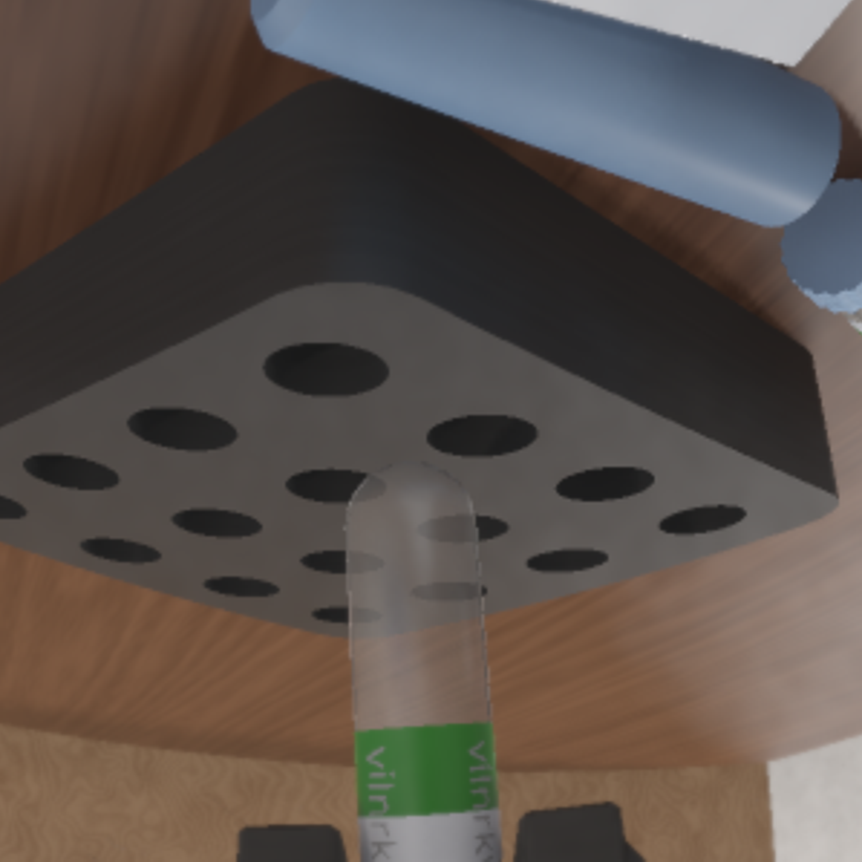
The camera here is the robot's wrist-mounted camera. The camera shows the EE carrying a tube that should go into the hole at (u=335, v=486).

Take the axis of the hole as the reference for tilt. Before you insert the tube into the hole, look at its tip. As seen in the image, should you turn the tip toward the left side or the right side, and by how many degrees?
The right side, 4 degrees
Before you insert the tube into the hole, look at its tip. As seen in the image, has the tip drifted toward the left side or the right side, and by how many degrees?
The left side, 4 degrees
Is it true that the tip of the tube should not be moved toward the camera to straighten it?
Yes
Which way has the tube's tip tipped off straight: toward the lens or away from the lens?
Toward the lens, by 6°.
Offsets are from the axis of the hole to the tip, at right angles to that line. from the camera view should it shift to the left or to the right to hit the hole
to the left
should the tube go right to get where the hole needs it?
no
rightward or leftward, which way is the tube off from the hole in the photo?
rightward
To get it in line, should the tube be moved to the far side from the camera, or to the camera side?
To the far side from the camera, 38 mm.
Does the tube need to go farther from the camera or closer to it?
Farther from the camera, by 38 mm.
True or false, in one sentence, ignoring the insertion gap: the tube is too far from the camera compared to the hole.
False, it is not too far from the camera.
